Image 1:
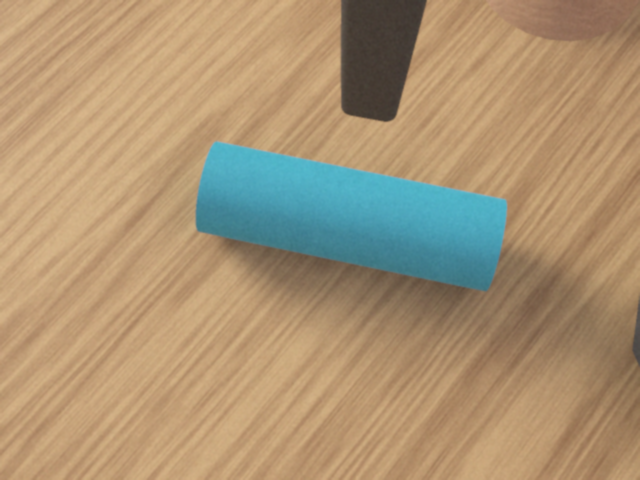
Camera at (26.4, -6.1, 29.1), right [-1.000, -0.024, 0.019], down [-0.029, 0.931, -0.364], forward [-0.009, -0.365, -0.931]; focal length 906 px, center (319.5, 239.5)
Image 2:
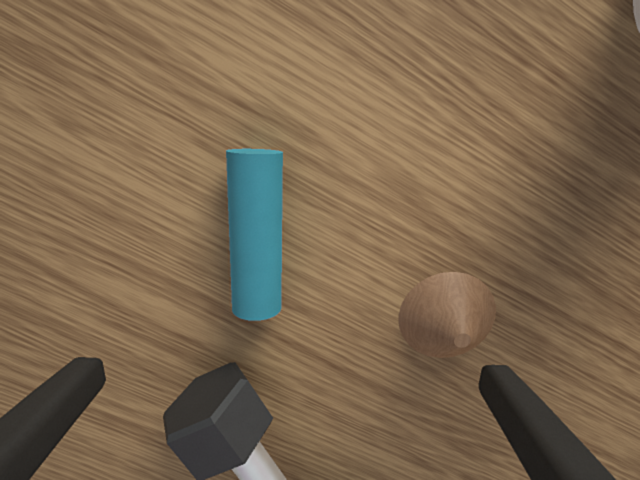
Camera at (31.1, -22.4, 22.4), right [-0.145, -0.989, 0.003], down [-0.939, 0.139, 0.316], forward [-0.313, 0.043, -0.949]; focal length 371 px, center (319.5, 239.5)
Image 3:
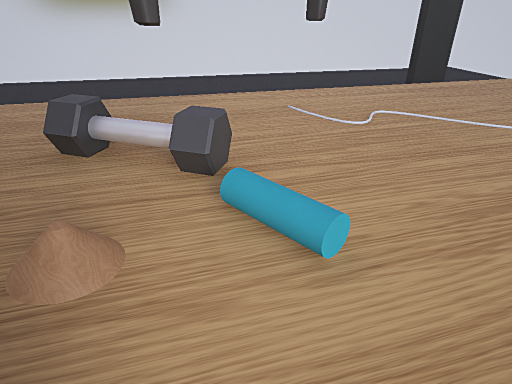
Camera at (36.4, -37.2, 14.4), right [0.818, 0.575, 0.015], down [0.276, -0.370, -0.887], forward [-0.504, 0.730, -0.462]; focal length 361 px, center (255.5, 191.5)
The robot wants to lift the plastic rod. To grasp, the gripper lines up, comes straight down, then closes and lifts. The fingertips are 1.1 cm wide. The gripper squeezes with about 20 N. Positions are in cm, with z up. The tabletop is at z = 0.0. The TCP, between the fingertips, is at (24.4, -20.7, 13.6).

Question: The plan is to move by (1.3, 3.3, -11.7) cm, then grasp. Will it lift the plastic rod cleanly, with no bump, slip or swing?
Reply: Yes.

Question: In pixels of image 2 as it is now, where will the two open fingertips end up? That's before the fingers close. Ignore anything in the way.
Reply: (152, 226) and (338, 230)

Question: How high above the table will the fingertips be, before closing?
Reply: 1.9 cm

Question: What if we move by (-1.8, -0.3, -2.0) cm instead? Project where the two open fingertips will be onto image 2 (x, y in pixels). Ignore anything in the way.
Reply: (160, 375) and (464, 381)

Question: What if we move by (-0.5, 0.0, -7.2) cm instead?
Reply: (191, 280) and (417, 284)
